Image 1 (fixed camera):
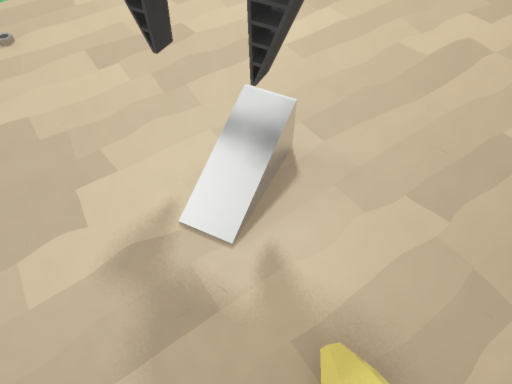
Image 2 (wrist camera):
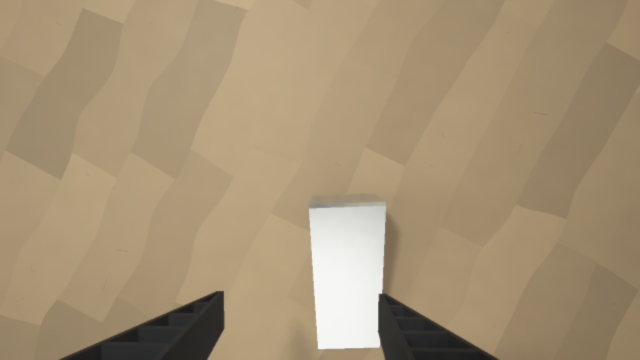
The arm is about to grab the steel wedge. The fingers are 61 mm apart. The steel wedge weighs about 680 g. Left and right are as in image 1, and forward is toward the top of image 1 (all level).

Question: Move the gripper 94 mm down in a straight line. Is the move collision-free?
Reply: No.
